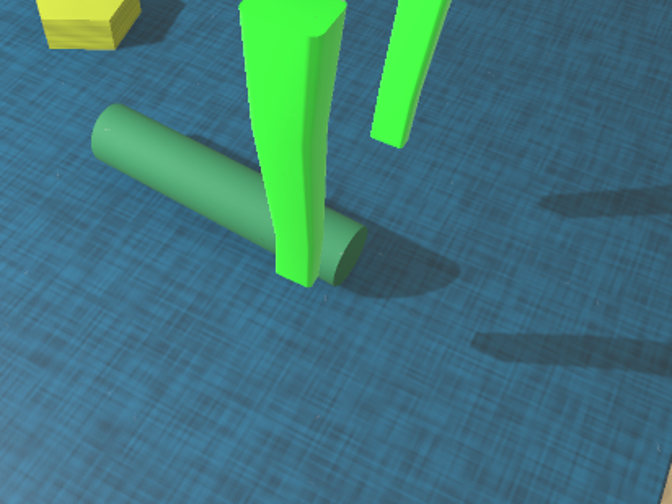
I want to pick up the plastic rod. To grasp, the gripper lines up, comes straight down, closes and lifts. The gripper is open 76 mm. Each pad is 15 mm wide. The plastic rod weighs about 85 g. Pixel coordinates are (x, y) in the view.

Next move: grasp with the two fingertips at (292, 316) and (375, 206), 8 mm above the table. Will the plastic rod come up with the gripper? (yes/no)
yes
